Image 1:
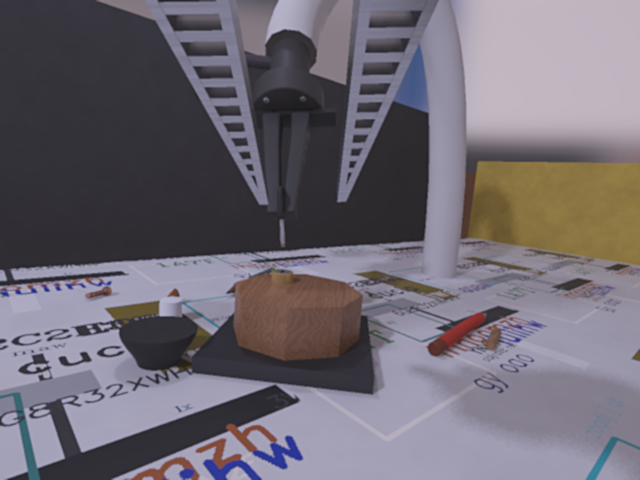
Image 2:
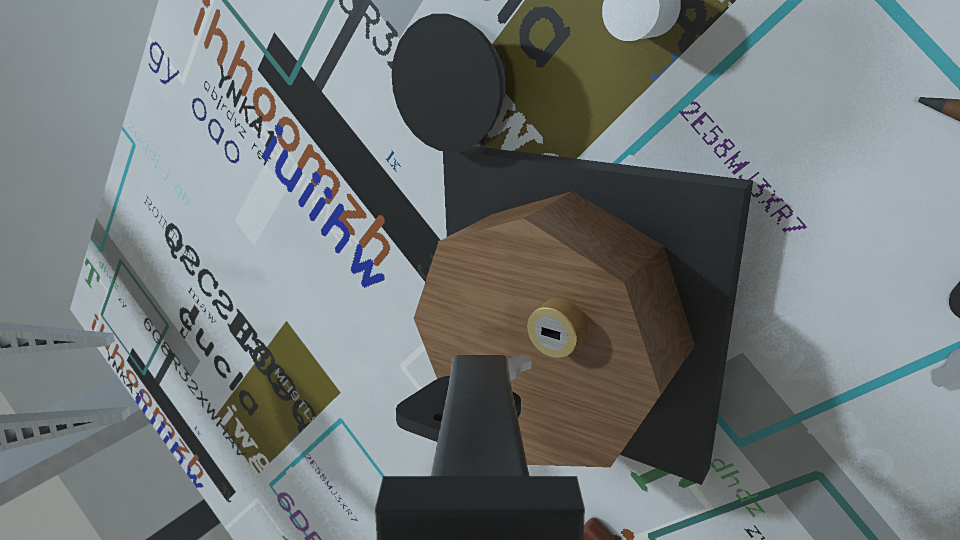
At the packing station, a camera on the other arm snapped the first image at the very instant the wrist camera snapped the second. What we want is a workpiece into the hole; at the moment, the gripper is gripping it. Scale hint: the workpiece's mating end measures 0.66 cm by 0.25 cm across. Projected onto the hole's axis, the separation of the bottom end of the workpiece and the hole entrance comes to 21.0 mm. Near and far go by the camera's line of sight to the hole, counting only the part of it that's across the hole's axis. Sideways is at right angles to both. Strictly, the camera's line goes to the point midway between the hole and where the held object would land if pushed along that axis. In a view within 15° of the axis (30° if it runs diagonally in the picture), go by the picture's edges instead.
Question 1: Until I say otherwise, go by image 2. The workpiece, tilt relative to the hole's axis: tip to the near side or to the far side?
Far side
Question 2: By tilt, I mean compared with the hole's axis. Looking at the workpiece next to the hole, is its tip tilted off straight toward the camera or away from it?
Its tip is tilted off away from the camera.
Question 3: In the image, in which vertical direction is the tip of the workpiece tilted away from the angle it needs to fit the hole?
Down
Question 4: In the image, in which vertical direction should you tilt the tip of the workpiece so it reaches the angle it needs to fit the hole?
Up
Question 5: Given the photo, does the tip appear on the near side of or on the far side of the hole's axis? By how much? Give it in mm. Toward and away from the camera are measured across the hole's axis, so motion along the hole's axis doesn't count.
Near side, 3.1 mm
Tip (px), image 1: (282, 246)
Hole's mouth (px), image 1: (282, 271)
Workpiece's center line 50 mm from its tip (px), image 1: (281, 187)
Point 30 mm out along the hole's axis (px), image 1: (285, 236)
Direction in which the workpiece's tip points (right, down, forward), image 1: [0.02, 0.99, 0.12]
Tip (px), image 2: (527, 359)
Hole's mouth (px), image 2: (550, 333)
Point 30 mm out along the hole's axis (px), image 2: (504, 374)
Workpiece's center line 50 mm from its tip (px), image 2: (430, 431)
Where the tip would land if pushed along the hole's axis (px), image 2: (558, 331)
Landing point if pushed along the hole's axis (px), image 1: (281, 270)
